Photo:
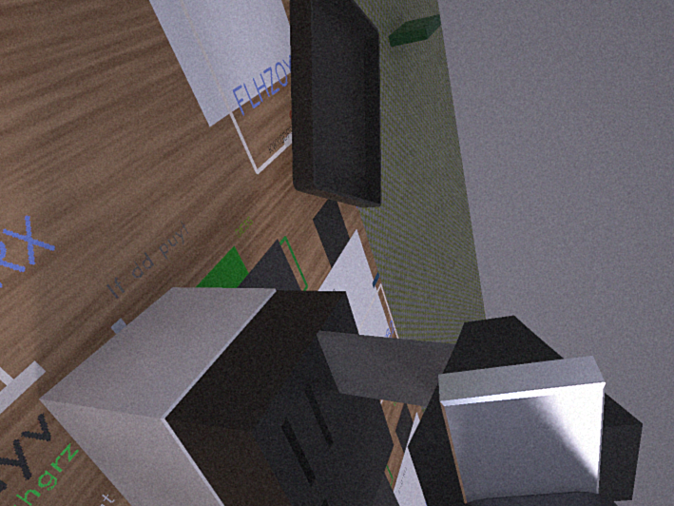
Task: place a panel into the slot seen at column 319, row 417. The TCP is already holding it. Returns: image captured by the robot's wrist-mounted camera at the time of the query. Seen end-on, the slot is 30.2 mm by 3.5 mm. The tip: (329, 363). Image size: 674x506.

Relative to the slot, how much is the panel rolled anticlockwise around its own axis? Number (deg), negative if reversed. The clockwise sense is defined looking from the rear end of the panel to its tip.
+3
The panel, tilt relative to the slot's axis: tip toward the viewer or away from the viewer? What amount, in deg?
0°
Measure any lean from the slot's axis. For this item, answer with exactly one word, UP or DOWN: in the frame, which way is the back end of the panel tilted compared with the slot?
DOWN
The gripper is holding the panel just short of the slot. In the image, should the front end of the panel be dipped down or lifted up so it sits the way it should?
down
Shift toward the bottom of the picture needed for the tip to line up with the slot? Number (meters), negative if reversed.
+0.018
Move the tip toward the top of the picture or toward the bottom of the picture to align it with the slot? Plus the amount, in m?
0.018 m down
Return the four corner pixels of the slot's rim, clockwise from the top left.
(308, 381), (333, 441), (329, 449), (303, 389)
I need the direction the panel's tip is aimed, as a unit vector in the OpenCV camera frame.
[-0.92, -0.04, 0.39]
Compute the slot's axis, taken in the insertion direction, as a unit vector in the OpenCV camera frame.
[-0.93, 0.00, 0.38]
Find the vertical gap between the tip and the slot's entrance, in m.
0.002
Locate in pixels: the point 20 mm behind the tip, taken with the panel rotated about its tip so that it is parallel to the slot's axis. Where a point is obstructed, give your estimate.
(382, 367)
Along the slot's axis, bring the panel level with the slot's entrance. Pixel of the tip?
(325, 362)
